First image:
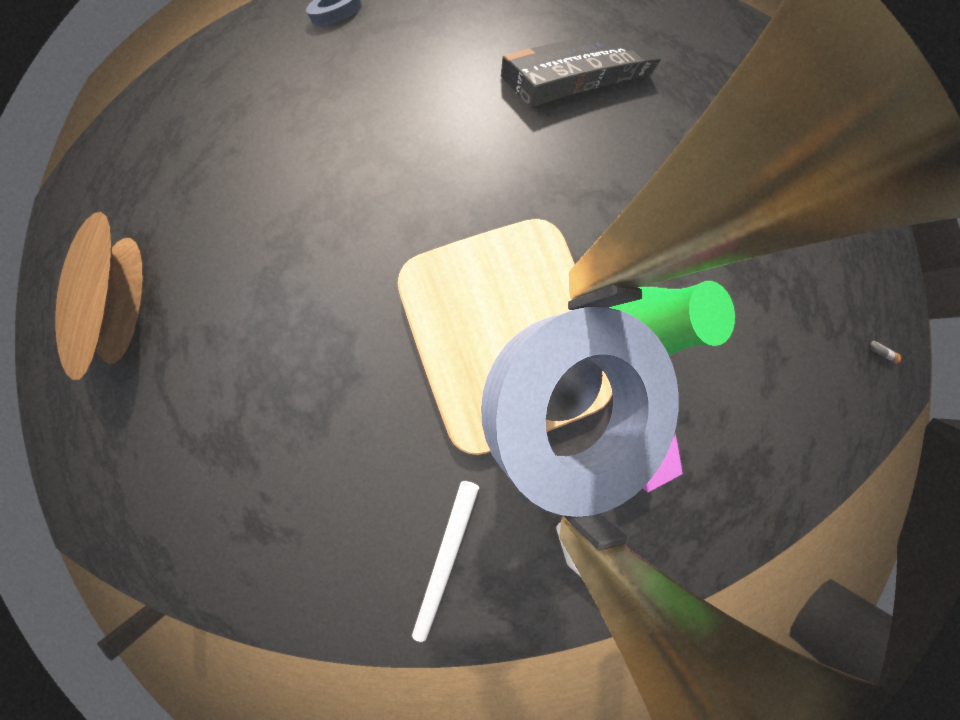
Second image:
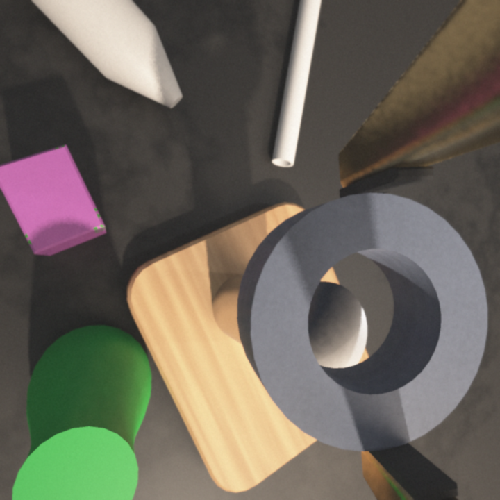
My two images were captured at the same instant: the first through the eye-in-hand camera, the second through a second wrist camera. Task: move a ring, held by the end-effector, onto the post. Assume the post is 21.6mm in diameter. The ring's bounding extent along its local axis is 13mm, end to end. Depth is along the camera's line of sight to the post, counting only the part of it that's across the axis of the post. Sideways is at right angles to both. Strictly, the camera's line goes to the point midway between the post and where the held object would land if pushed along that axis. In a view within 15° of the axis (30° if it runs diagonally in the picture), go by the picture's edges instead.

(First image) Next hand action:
Swing the ring's back end 4° down in the image and 9° closer to the camera, pivoting on its leading end. Move the ring 6 mm up in the image and 3 mm closer to the camera. Then slide it straight on.
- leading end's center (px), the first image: (570, 406)
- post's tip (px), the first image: (560, 376)
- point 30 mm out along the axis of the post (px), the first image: (611, 388)
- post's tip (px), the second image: (324, 333)
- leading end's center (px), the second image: (340, 308)
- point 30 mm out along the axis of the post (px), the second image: (449, 376)
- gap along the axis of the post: 7 mm
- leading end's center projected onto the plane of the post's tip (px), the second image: (319, 304)
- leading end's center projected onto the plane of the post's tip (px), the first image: (561, 402)

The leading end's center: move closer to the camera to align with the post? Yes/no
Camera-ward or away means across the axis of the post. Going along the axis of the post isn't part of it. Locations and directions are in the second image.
no

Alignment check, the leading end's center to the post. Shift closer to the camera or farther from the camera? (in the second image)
farther
